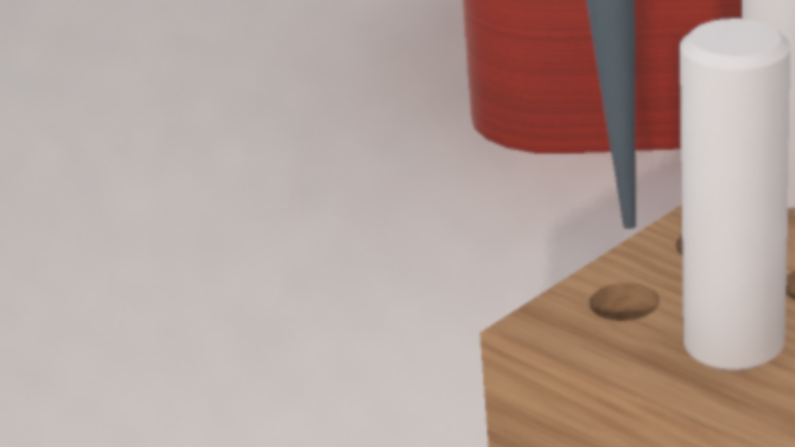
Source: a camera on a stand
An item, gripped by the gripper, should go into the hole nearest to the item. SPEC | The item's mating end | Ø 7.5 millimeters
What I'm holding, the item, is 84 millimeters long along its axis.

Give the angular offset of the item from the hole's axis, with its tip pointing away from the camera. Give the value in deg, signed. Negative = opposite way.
-2
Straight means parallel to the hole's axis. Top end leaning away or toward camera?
away
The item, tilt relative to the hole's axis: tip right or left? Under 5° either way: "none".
none
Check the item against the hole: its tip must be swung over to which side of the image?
Left
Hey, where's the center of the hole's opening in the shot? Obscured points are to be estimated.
(624, 301)
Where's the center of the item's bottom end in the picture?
(629, 226)
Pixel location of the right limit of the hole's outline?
(659, 299)
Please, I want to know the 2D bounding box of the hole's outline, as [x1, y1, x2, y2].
[588, 282, 659, 320]
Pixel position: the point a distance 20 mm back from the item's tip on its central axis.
(616, 66)
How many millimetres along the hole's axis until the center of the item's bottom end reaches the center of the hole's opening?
10 mm
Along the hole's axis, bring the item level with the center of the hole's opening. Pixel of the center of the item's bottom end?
(631, 302)
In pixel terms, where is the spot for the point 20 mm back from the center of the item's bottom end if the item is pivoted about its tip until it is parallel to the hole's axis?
(625, 68)
